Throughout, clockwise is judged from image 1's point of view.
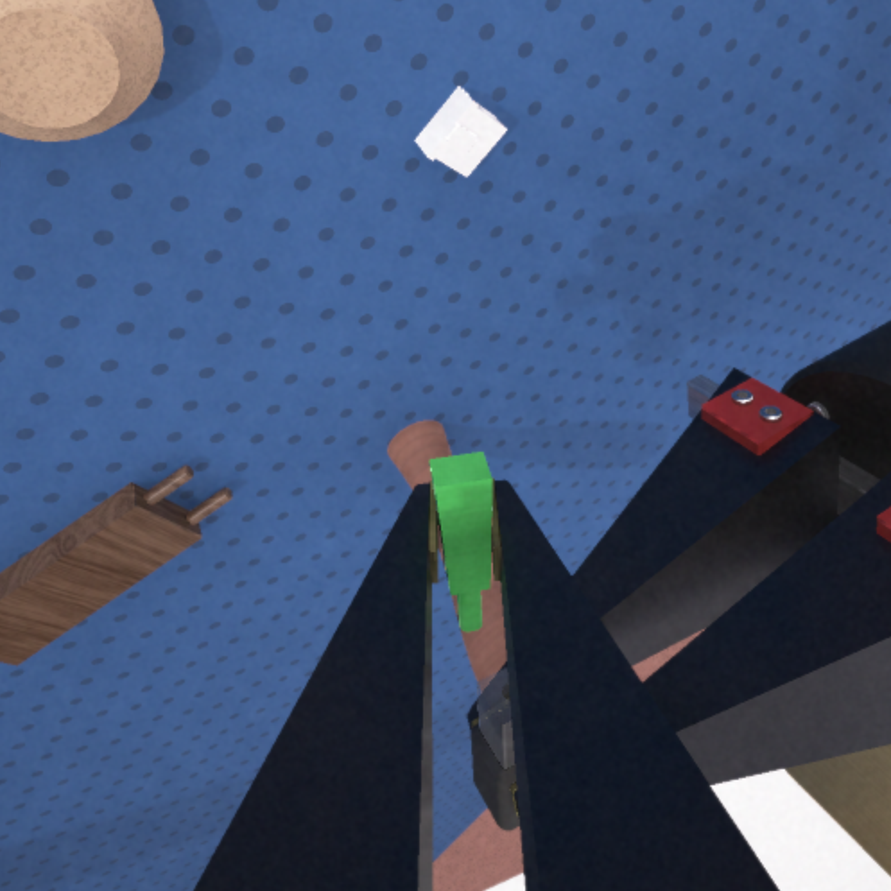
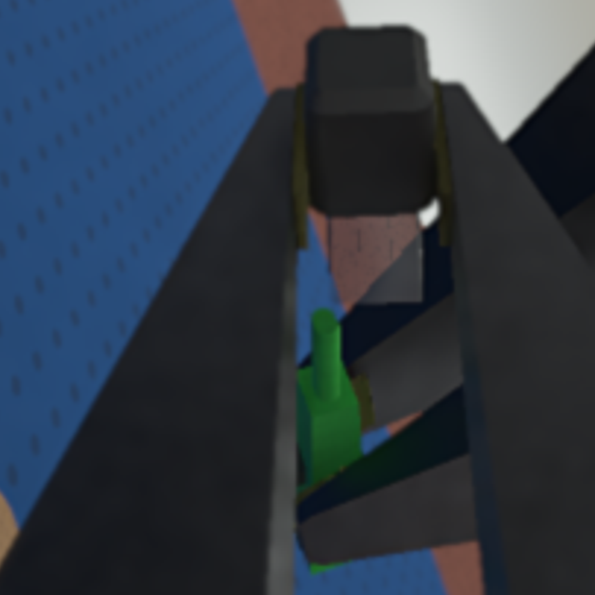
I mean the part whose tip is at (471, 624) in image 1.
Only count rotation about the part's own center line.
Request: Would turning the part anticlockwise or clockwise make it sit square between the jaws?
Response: clockwise
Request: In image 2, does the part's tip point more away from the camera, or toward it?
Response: toward
